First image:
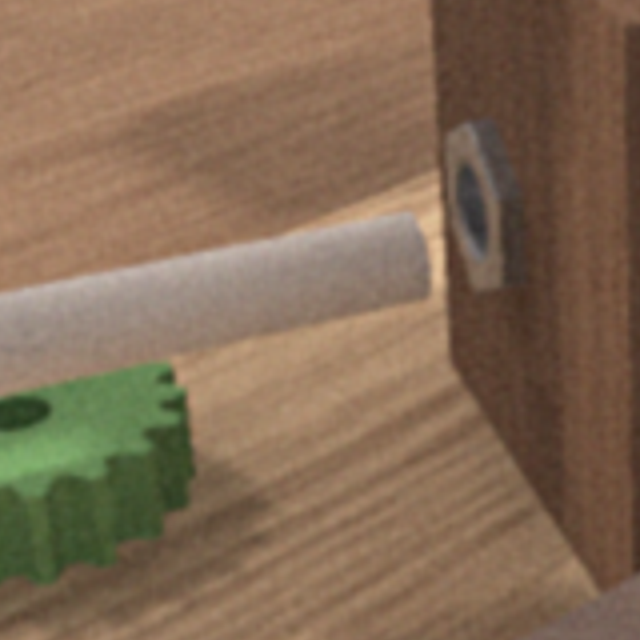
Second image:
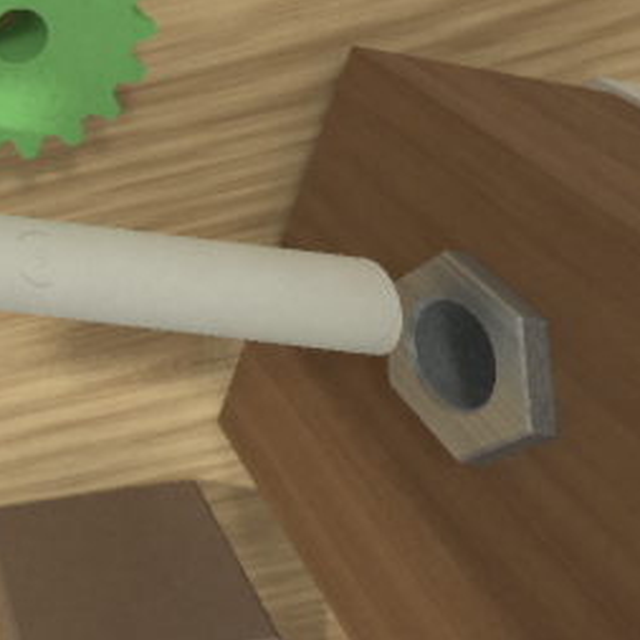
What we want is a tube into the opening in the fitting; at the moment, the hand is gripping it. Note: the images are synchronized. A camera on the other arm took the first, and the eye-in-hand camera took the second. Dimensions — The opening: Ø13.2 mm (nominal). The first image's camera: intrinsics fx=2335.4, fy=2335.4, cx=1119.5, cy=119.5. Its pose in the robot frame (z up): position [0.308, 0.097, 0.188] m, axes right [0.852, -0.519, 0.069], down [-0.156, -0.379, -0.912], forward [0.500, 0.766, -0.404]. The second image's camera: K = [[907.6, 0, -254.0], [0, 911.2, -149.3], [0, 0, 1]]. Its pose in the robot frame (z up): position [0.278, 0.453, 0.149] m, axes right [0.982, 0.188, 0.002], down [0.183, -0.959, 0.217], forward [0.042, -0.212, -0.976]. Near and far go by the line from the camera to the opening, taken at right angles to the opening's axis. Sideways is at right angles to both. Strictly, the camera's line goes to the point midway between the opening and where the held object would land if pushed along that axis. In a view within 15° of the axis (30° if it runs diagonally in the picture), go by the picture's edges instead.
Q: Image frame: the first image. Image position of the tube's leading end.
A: (416, 256)

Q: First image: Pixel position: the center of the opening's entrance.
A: (471, 209)

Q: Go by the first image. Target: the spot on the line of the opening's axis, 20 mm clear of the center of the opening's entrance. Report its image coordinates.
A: (320, 236)

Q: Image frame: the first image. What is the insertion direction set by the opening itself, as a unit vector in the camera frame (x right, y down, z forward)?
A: [0.85, -0.16, 0.50]

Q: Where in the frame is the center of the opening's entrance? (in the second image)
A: (448, 352)

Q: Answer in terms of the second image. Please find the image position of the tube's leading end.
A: (369, 305)

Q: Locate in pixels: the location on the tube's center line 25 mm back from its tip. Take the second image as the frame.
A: (196, 284)

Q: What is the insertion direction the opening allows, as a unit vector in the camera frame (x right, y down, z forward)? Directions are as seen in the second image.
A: [0.98, 0.18, 0.04]

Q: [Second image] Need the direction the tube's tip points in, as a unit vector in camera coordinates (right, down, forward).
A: [0.99, 0.13, 0.03]

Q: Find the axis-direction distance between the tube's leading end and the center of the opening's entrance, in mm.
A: 7

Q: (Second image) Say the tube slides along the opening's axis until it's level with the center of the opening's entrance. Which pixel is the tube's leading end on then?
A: (419, 314)

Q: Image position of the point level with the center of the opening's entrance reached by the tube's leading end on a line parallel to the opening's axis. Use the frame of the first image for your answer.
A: (470, 245)

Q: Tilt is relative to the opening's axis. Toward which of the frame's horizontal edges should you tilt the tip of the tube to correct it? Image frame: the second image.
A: Toward the bottom edge

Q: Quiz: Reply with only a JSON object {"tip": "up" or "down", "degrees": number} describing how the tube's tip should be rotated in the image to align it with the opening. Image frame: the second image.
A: {"tip": "down", "degrees": 2.6}

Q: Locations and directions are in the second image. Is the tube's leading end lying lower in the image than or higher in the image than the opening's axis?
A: Higher

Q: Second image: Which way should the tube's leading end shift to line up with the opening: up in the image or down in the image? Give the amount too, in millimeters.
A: 4 mm down

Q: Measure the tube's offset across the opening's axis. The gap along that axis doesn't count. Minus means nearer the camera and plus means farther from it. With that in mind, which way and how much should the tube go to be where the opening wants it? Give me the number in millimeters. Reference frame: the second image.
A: -4 mm

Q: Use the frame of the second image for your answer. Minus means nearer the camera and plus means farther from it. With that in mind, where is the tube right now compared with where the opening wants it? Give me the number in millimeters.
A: +4 mm

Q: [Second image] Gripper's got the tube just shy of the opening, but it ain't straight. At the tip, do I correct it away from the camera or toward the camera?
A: Away

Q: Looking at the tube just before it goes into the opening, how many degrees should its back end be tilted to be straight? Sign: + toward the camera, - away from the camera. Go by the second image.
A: +1.9°

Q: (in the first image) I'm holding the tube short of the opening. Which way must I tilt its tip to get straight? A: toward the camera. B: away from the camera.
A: A

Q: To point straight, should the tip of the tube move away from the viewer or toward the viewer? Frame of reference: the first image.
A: toward
